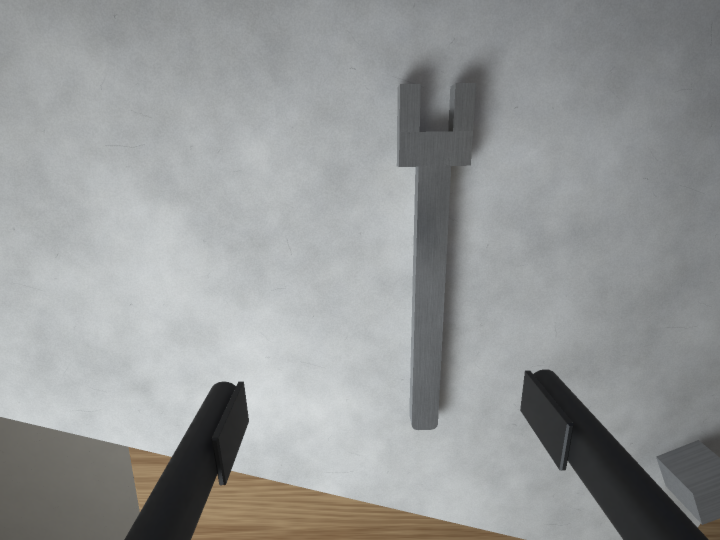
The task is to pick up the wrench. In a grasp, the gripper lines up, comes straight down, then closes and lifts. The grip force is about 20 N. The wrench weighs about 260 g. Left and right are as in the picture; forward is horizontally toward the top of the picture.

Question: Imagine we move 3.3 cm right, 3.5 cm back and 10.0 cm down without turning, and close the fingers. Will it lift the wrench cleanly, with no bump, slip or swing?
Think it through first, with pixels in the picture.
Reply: Open fingertips: [354, 343] and [495, 338]
Their height above the table: 0.6 cm
Way in: clear.
The fingers overlap it by 0.3 cm from their tips.
Width at the pads: 1.5 cm
Once gripped, the pads press on it head-on.
Weight: about 260 g
Center of mass: [429, 262], 4.7 cm horizontally from the middle of where it's gripped
The pads can hold that.
Answer: Yes.

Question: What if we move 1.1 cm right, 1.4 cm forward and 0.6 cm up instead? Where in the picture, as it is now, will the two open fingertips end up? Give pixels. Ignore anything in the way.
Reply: [275, 369] and [575, 357]

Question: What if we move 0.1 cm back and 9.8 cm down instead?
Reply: [292, 288] and [444, 283]
